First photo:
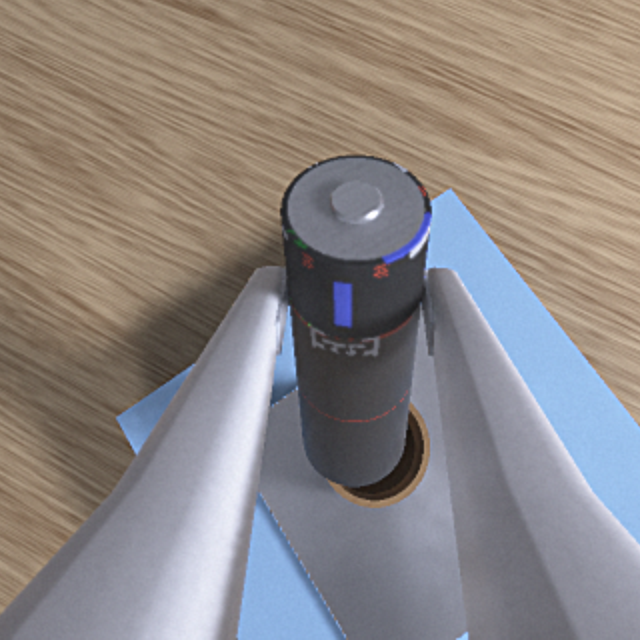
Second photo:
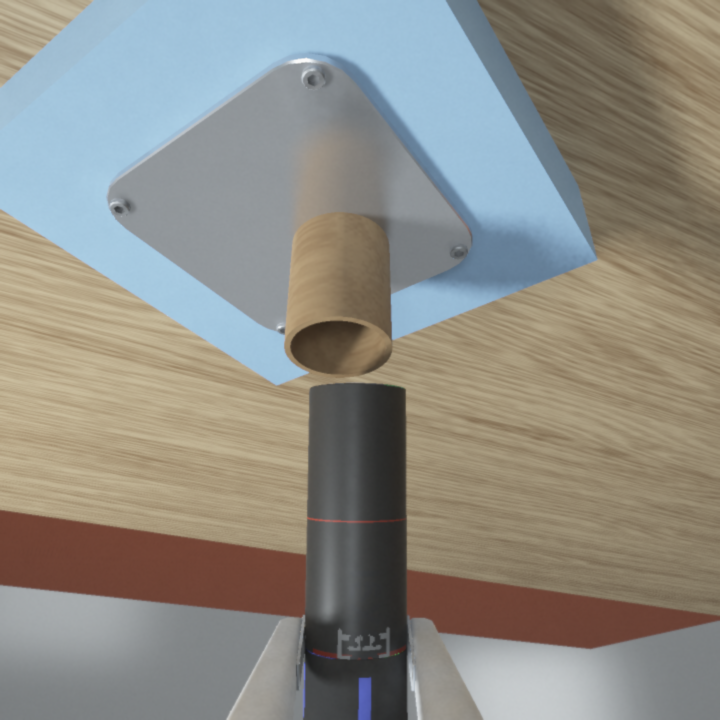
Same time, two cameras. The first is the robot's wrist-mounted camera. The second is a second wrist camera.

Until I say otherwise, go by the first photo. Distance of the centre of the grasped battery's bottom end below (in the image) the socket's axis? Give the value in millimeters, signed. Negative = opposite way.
-2.0
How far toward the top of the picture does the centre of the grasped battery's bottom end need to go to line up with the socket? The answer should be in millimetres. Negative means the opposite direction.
-2.0
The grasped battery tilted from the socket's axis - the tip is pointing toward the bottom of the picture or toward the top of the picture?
down
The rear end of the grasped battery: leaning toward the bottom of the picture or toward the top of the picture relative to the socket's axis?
up
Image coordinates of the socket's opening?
(374, 446)
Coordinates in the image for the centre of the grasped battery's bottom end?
(354, 435)
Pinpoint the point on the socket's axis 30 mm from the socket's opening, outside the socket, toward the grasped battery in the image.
(378, 445)
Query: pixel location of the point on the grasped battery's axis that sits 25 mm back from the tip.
(354, 372)
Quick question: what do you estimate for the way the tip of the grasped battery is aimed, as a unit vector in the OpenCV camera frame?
[-0.01, 0.72, 0.70]
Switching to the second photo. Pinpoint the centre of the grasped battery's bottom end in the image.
(357, 387)
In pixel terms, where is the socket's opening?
(338, 349)
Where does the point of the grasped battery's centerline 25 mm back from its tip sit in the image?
(356, 505)
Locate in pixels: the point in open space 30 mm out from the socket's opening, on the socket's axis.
(334, 475)
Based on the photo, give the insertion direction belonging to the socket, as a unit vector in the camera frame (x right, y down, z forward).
[0.00, -0.84, 0.55]
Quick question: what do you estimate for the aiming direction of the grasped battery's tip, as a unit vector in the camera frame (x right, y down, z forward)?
[0.01, -0.99, 0.16]
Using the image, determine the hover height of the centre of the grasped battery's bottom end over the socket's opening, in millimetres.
8.8
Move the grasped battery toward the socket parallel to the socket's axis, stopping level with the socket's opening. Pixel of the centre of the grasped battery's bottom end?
(357, 354)
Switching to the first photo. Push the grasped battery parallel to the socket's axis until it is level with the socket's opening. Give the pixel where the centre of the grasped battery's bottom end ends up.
(354, 436)
